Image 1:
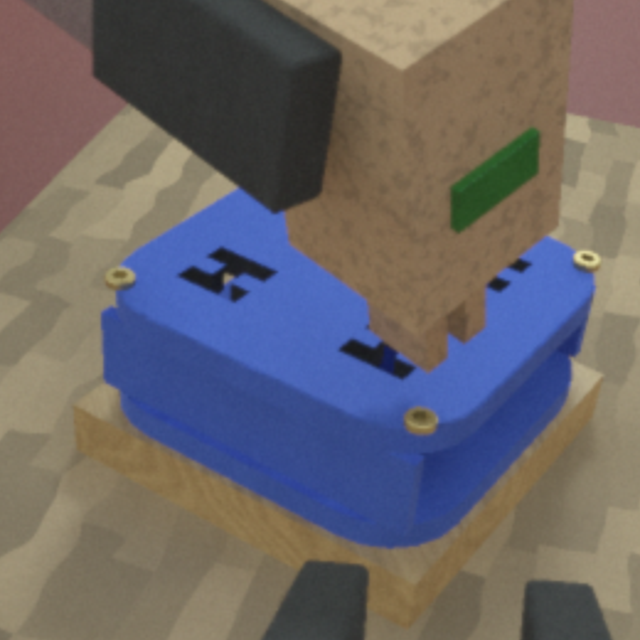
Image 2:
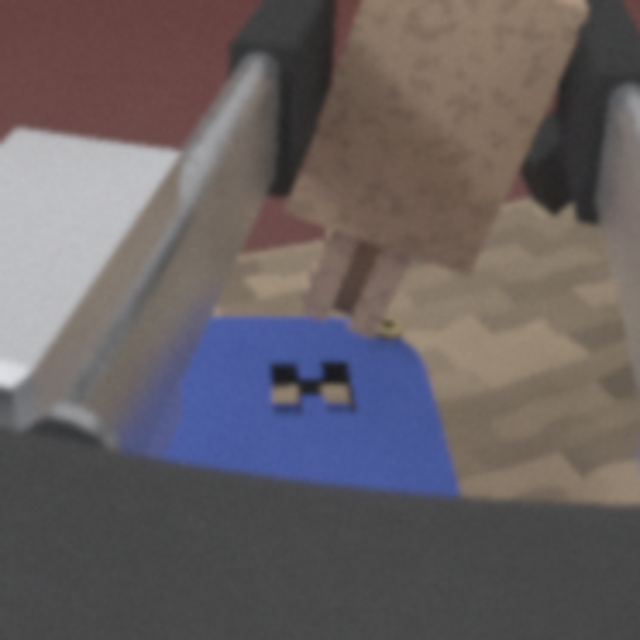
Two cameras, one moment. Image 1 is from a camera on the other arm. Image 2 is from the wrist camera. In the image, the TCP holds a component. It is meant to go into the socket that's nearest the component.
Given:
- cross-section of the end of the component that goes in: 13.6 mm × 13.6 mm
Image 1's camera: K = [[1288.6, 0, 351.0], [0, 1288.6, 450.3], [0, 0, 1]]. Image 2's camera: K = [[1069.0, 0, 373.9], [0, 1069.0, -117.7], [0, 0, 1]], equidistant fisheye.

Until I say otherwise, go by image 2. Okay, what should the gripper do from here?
Swing the component's tail end 16.2° to the left, pivoting on its tip. Twist it 13.2° anticlockwise, as seen from its tail end. Shift the component 4 mm to the left and 10 mm nearer to the camera. Then push it straight in.
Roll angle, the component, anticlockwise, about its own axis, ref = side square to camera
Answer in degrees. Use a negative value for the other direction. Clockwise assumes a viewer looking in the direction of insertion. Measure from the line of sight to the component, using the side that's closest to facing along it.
+5.7
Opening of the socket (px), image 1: (390,347)
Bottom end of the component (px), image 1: (427,331)
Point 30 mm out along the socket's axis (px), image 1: (409,198)
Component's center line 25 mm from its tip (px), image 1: (422,222)
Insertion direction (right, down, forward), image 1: [-0.08, 0.76, 0.65]
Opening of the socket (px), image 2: (312,387)
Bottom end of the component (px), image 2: (341,306)
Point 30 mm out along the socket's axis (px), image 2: (318,246)
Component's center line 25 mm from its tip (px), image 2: (390,190)
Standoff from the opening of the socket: 11 mm
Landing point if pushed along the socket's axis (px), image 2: (338,352)
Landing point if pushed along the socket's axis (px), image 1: (420,382)
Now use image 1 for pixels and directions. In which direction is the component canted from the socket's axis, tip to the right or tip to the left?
Right
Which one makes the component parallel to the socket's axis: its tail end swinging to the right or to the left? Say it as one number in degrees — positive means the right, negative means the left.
+7.7
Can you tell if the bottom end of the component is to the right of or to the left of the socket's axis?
Right
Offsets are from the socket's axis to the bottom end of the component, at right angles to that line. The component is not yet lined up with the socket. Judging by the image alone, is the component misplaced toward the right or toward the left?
Toward the right
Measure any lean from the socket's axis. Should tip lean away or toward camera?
toward
